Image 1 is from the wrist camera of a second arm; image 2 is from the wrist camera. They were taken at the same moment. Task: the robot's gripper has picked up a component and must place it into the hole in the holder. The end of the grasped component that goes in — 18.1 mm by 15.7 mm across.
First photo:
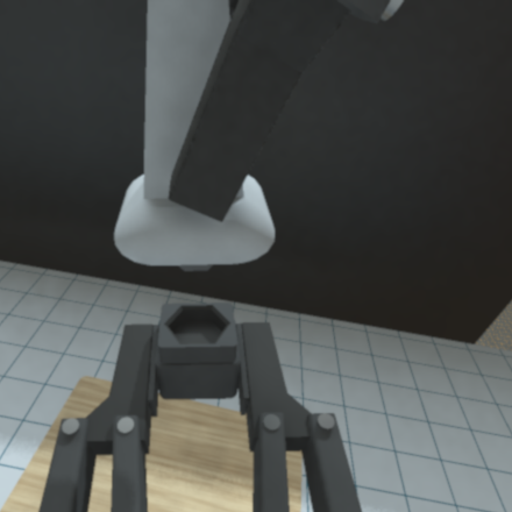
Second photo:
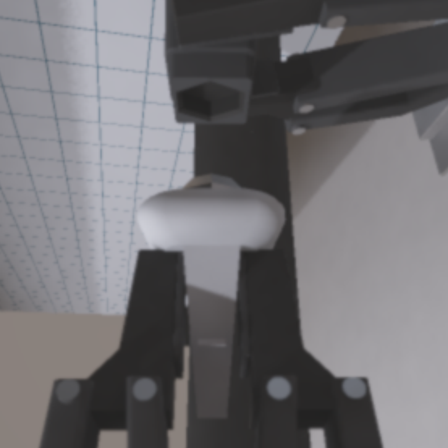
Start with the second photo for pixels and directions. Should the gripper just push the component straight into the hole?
Yes. It's lined up and straight, so guide it straight in.
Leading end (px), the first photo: (195, 260)
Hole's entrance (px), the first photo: (197, 323)
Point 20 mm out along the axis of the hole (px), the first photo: (196, 269)
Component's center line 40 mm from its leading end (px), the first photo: (190, 83)
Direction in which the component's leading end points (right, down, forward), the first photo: [0.01, 0.72, 0.69]
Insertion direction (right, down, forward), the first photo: [0.00, 0.72, 0.69]
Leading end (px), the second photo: (211, 182)
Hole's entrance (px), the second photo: (210, 102)
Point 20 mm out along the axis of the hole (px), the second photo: (210, 171)
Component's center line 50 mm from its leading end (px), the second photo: (211, 375)
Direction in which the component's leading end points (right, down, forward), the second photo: [-0.01, -0.98, 0.20]
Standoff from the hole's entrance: 23.0 mm
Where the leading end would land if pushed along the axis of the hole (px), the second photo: (211, 103)
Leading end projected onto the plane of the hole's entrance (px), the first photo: (196, 323)
